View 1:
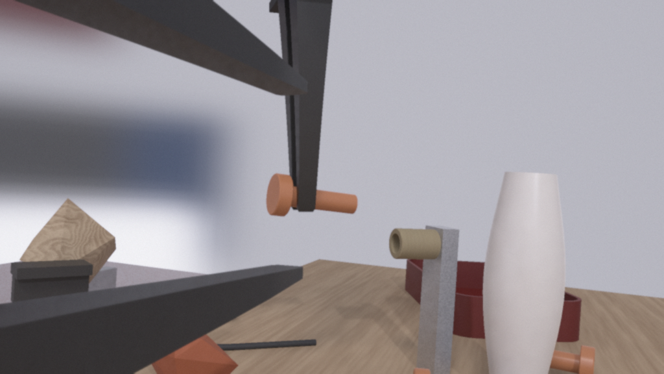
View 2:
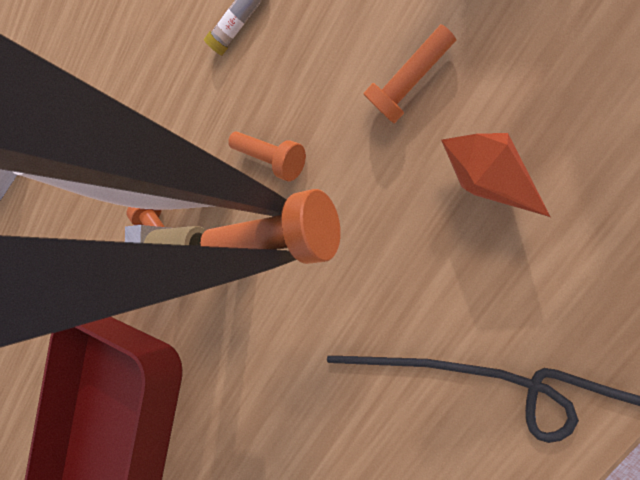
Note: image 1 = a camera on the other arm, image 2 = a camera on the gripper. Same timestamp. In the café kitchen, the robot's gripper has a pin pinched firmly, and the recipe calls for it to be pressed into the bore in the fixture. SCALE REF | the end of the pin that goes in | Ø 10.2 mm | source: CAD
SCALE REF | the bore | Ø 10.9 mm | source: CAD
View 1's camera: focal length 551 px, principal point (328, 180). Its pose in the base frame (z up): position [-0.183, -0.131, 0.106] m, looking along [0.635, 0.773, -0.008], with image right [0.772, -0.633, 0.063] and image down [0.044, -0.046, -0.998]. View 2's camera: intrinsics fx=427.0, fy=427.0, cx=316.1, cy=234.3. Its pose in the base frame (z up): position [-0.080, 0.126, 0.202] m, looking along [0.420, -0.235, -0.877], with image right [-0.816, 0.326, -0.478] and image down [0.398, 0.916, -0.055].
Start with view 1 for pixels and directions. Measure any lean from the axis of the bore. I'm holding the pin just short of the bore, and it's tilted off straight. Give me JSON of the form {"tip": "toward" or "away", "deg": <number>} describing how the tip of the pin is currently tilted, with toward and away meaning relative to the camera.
{"tip": "away", "deg": 4}

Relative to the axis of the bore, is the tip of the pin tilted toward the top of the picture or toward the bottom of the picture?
Down
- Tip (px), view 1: (353, 204)
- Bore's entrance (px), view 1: (395, 243)
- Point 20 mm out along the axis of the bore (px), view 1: (360, 242)
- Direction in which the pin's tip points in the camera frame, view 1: [0.91, 0.13, 0.40]
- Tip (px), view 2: (212, 243)
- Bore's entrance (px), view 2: (198, 245)
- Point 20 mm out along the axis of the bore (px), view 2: (237, 243)
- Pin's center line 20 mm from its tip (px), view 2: (257, 236)
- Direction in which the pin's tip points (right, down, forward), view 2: [-0.84, 0.13, 0.53]
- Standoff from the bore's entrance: 25.2 mm
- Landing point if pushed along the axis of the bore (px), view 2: (159, 247)
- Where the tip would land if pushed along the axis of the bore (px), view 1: (396, 206)

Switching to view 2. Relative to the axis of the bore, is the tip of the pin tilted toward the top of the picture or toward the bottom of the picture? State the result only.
Down
